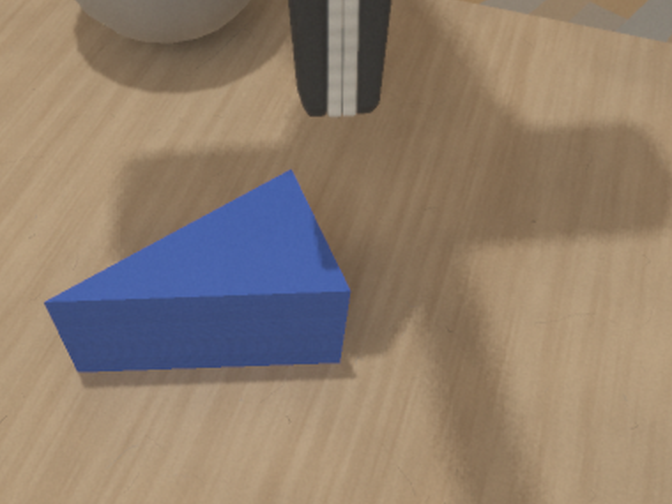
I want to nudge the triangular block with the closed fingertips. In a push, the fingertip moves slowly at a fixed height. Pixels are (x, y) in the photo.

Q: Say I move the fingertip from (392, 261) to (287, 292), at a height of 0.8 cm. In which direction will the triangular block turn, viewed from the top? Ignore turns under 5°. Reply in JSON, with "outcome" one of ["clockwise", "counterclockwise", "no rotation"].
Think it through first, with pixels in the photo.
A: In the photo, it goes mostly left.
The center of mass is at (234, 290). Projected to the push's height, it's at (236, 308).
The push's line passes through the center of mass.
Pushing left, through the center of mass, slides it with almost no turn.
Answer: {"outcome": "no rotation"}
